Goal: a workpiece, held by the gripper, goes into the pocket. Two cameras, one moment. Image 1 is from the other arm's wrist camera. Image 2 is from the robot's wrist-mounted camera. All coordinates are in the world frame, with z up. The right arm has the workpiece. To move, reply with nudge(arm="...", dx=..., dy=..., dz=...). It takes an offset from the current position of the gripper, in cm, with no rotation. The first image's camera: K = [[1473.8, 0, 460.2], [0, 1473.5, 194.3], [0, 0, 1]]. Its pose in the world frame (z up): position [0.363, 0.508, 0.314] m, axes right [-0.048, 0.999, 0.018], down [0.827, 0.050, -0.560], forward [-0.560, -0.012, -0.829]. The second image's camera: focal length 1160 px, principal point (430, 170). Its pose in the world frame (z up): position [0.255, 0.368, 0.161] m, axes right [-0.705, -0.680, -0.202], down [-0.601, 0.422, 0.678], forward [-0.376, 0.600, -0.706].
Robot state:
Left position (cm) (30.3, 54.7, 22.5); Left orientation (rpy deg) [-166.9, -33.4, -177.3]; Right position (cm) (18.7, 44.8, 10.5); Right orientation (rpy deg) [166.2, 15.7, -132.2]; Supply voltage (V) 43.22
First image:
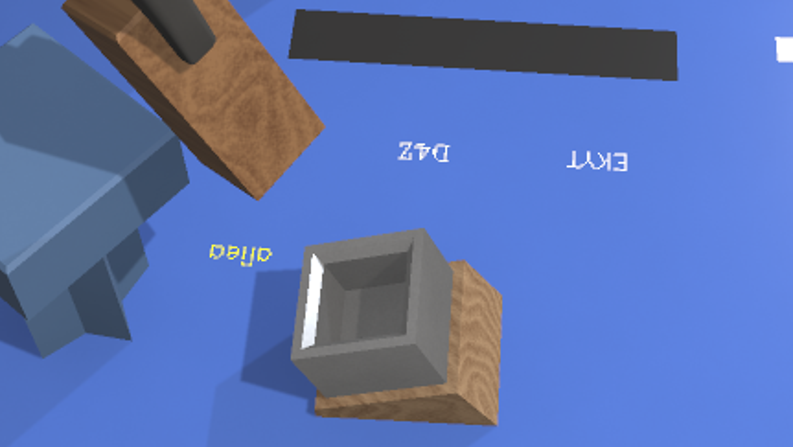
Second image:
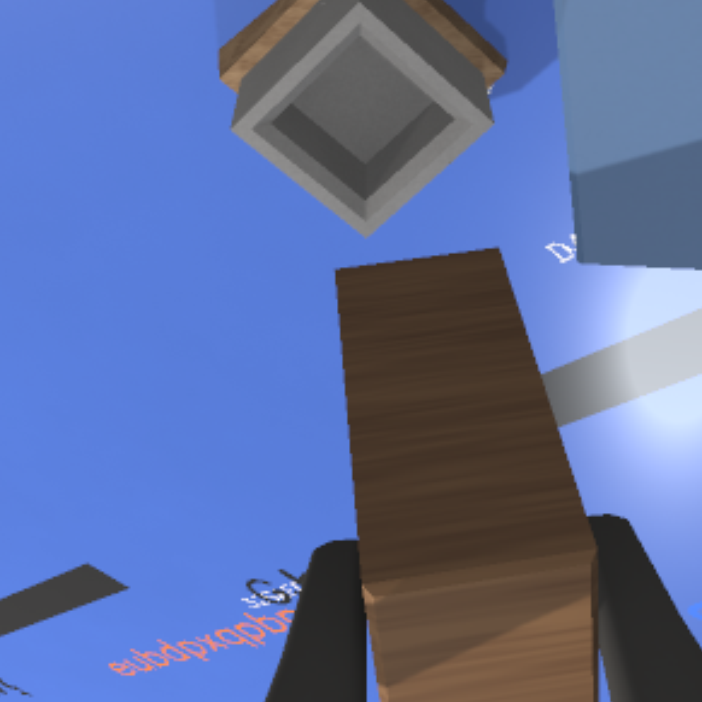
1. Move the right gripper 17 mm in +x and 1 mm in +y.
nudge(arm="right", dx=1.7, dy=0.1, dz=0.0)

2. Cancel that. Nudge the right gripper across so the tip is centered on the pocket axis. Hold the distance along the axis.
nudge(arm="right", dx=0.9, dy=0.2, dz=0.1)

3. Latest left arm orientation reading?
[-166.9, -33.4, -177.3]
